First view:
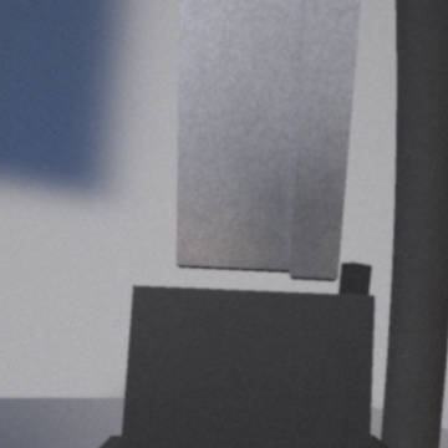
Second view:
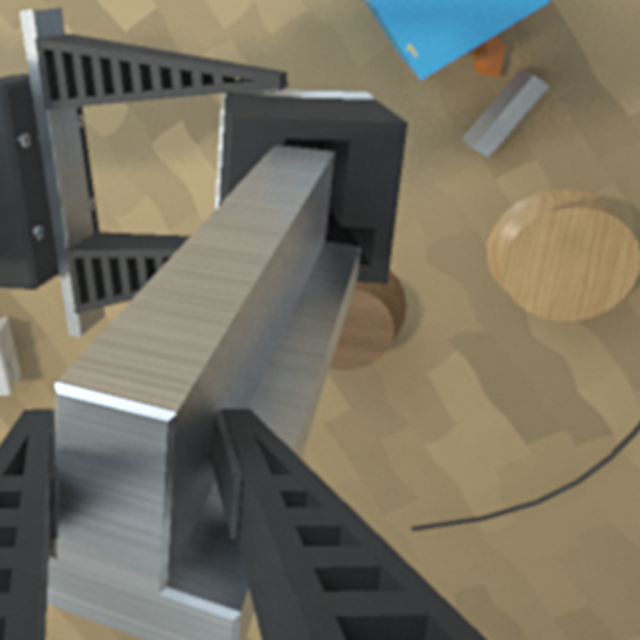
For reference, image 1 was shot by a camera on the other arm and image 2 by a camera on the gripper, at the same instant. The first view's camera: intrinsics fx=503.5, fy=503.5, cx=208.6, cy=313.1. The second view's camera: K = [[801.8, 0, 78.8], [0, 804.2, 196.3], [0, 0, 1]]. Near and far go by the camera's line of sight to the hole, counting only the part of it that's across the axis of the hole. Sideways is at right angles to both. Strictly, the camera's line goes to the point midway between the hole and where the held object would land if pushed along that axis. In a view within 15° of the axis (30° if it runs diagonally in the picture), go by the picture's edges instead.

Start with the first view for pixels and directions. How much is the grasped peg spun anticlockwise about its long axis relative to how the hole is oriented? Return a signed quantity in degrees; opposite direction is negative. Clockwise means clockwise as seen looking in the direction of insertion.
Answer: -1
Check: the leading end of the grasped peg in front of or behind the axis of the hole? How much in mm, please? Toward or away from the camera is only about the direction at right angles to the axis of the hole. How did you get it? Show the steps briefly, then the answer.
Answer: The first view: tip at (256, 267), hole at (256, 303)
The second view: tip at (298, 209), hole at (311, 202)
Let g be the gap along the axis, d the offset away from the first view's camera, and s the offset to the right in the first view
s ≈ -0.5 mm
In the first view it looks 8.4 mm out along the axis: 0.99 g - 0.11 d = 8.4
In the second view it looks -4.0 mm across the axis (right is positive): 0.89 d - 0.46 s = -4.0
Solving: g = 8.0 mm, d = -4.8 mm
Answer: 4.8 mm in front
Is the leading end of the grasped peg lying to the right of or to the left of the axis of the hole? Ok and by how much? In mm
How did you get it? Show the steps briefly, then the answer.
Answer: Tip at (256, 267), hole at (256, 303)
Gap along the axis ≈ 8.0 mm
Pushed straight in, it lands at (254, 301)
Its miss has a component of 2.1 px to the left
Scale that way ≈ 4.24 px/mm
Offset = 2.1 / 4.24 = 0.5 mm
Answer: 0.5 mm left
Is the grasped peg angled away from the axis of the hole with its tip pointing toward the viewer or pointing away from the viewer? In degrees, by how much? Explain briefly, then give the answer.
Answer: Tip at (256, 267)
50 mm back along its center line: (266, 32)
If it were straight, that would be at (267, 63)
The difference has a component of 41.0 px toward the viewer
At about 2.7 px/mm, that's 41.0 / 2.7 = 15.2 mm
Its tail end leans asin(15.2 / 50) = 18° that way, so its tip points away from the viewer
Answer: 18 degrees away
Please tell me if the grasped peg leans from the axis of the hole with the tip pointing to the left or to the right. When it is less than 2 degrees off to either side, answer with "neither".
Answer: neither
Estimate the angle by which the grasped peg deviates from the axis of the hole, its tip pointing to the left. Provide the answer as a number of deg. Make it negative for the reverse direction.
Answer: 0
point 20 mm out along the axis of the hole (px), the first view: (260, 222)
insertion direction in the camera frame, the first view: [-0.06, 0.99, -0.09]
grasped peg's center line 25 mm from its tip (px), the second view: (280, 238)
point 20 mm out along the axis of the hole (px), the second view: (323, 225)
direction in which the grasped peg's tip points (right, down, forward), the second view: [0.41, -0.27, 0.87]
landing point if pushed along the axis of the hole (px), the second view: (294, 201)
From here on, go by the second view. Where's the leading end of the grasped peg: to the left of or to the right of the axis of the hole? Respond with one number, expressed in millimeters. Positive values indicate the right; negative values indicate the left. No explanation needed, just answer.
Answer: -4.0
